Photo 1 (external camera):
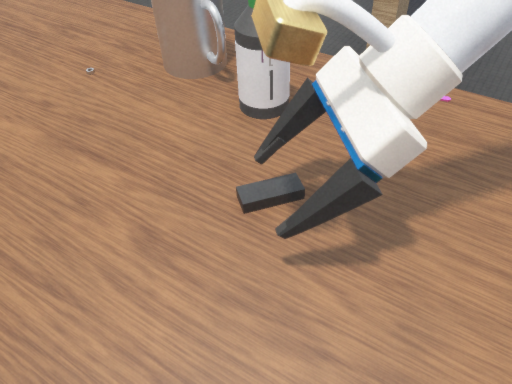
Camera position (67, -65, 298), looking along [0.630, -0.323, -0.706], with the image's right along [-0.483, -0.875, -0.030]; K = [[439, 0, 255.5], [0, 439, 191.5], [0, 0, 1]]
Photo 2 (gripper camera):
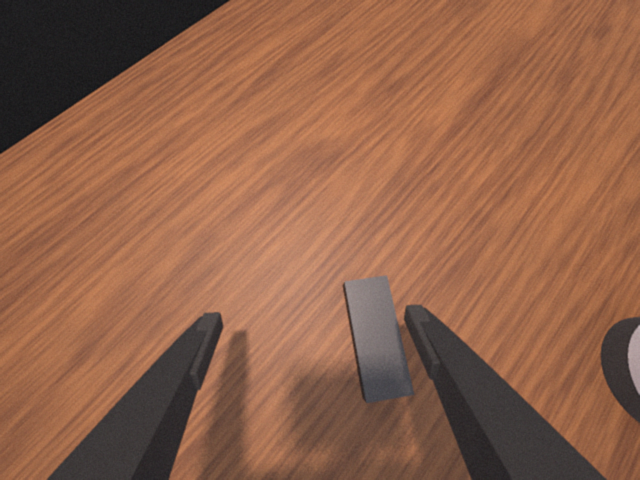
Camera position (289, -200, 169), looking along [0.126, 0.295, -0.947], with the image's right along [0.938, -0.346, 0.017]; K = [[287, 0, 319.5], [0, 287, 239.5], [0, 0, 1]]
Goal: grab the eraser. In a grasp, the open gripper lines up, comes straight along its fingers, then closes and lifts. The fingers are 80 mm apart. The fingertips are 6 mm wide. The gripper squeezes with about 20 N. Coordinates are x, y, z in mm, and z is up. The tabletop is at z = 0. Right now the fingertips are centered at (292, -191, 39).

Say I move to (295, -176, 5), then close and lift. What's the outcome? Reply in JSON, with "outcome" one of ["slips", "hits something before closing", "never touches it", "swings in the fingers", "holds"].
{"outcome": "hits something before closing"}

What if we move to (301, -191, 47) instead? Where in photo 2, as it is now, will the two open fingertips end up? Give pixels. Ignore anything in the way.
(237, 310) and (428, 303)

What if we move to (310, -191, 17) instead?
(269, 309) and (422, 303)

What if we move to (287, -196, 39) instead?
(213, 335) and (398, 327)

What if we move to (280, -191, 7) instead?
(219, 329) and (367, 323)

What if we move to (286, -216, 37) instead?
(223, 381) and (414, 373)

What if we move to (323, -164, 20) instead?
(277, 252) and (423, 247)
